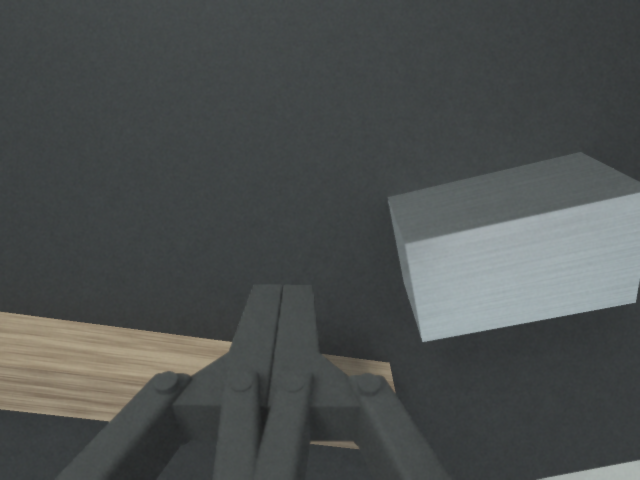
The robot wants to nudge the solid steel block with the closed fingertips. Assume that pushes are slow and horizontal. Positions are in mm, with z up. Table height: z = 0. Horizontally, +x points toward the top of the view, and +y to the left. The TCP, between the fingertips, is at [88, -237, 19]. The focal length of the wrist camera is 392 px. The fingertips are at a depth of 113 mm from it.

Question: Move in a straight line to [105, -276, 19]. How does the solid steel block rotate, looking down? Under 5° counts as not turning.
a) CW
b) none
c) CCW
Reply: a
